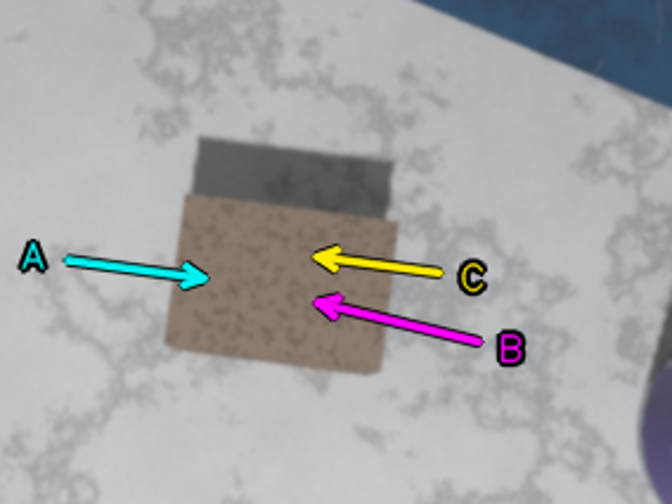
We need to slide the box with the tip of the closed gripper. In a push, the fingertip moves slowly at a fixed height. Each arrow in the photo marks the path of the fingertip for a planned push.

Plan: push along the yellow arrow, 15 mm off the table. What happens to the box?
It slides, and turns counterclockwise by about 20° (seen from above).
